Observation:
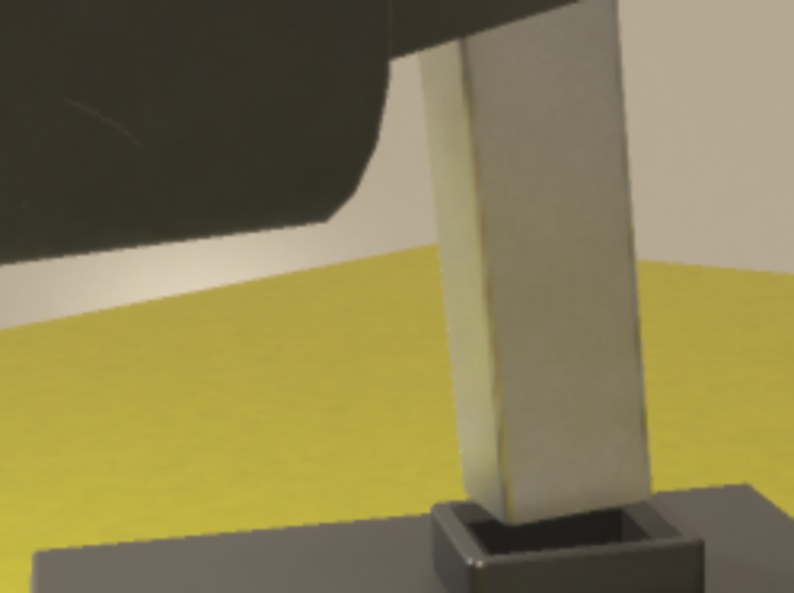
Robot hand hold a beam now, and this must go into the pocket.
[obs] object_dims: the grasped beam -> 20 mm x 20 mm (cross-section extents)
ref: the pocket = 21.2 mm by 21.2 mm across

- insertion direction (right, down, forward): [0.05, 0.92, 0.38]
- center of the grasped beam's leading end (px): (556, 494)

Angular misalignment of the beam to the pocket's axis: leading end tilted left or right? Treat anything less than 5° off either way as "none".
none

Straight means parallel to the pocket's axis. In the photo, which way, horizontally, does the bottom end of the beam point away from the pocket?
Right
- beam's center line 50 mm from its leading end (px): (521, 95)
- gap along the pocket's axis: 0.002 m
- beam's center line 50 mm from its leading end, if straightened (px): (545, 92)

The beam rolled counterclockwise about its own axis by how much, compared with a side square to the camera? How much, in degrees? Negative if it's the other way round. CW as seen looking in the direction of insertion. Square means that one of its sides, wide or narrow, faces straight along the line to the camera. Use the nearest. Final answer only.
18
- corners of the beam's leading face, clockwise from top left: (461, 490), (601, 464), (656, 498), (507, 526)

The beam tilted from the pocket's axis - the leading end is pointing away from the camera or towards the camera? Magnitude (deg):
away, 1°
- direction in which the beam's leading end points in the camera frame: [0.11, 0.92, 0.39]
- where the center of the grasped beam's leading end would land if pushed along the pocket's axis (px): (556, 510)

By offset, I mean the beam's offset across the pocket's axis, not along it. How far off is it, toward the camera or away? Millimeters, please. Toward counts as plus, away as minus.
-5 mm

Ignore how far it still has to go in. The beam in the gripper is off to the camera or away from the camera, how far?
Away from the camera, 5 mm.

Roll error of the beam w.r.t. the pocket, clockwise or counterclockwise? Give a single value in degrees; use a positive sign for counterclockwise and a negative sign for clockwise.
6
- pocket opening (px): (562, 520)
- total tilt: 3°
